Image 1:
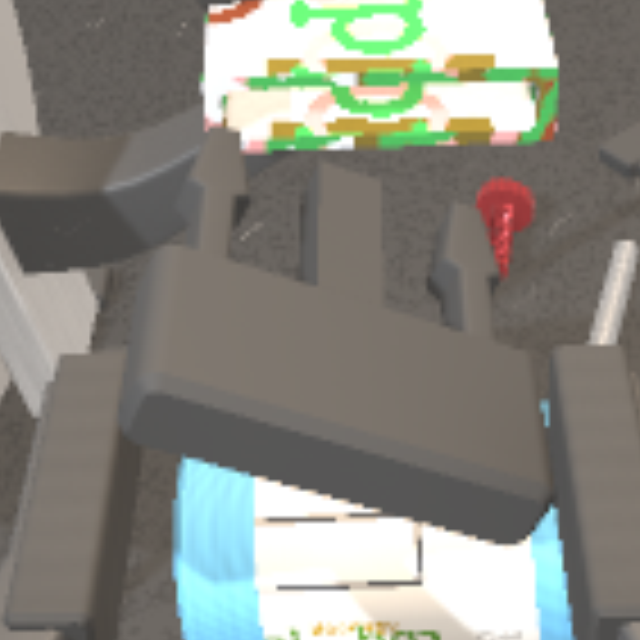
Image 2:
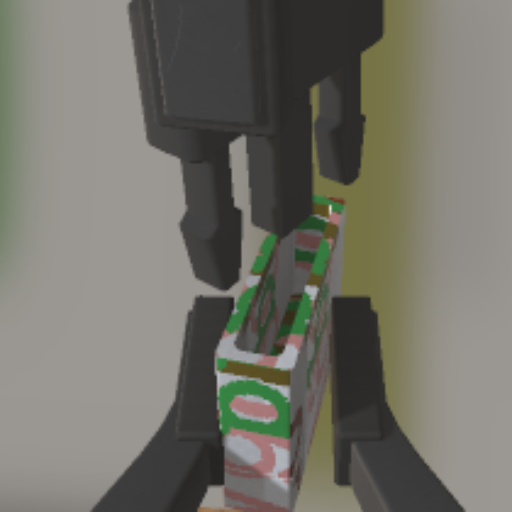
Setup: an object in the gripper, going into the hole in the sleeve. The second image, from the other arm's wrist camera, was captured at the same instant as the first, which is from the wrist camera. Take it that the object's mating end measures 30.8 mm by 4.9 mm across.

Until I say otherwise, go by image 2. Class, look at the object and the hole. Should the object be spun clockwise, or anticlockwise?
anticlockwise
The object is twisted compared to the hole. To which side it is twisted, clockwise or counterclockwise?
Clockwise
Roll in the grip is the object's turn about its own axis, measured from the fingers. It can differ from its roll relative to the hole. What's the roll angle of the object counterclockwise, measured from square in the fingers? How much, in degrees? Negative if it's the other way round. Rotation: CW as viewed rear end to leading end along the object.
-24
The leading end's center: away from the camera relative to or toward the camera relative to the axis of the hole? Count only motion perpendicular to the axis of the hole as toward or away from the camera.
Toward
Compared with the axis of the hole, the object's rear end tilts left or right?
Left
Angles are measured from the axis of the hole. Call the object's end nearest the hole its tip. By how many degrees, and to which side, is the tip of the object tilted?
2° to the right
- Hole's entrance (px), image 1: [381, 110]
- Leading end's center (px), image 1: [340, 185]
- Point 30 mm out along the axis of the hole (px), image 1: [397, 326]
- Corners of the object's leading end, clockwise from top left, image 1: [212, 122], [483, 210], [462, 246], [194, 160]
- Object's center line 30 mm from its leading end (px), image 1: [339, 424]
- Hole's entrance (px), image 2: [288, 268]
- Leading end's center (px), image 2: [283, 222]
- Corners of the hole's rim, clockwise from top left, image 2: [292, 198], [333, 204], [282, 358], [231, 349]
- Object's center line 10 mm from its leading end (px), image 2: [280, 154]
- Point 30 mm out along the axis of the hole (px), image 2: [289, 67]
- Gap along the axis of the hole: 11.0 mm
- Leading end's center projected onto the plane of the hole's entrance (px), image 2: [283, 290]
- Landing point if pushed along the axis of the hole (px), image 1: [337, 114]
